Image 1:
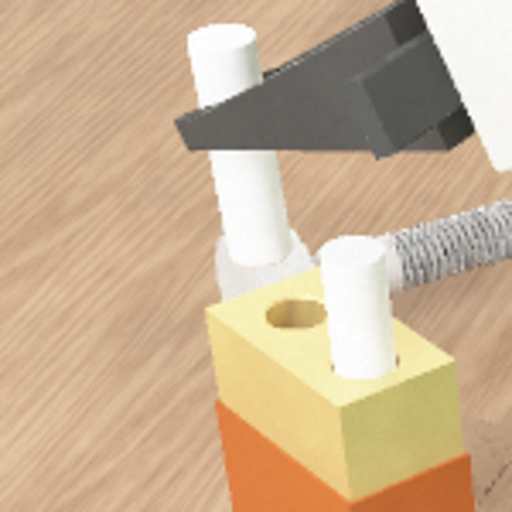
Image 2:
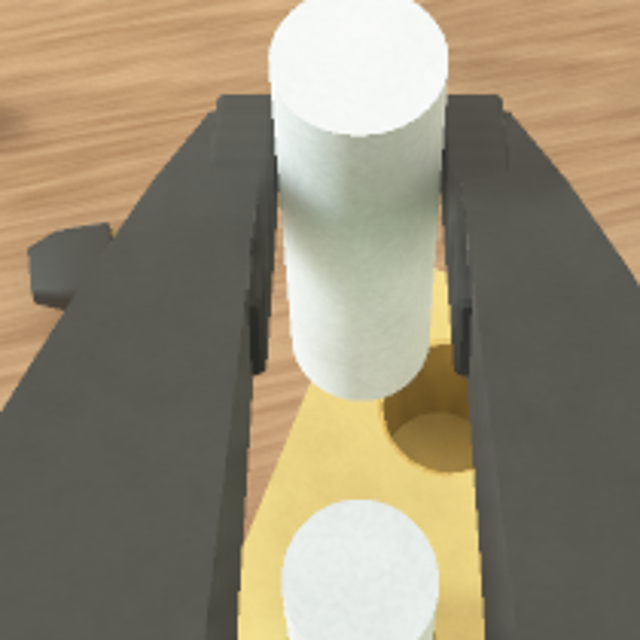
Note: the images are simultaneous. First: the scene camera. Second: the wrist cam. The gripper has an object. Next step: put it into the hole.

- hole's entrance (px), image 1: (297, 312)
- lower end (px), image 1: (261, 253)
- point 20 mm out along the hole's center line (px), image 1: (287, 242)
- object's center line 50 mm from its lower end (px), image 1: (225, 61)
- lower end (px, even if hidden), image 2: (360, 338)
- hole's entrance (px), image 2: (448, 405)
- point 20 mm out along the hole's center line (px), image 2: (456, 342)
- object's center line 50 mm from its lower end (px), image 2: (358, 95)
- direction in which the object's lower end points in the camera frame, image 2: [0.03, 0.63, 0.77]
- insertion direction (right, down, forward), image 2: [0.03, 0.60, 0.80]
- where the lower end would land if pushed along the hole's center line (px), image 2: (361, 408)
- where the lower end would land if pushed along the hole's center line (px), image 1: (273, 331)
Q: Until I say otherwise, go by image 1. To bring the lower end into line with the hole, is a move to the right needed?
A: yes
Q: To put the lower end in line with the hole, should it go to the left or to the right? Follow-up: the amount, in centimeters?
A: right, 0.7 cm
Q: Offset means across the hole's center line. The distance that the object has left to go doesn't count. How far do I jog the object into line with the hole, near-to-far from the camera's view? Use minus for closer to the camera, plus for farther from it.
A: +9 mm
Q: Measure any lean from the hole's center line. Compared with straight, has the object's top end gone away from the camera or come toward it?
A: Away
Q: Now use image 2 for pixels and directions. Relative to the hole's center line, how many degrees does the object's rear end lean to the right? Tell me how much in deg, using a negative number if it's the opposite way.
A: 0
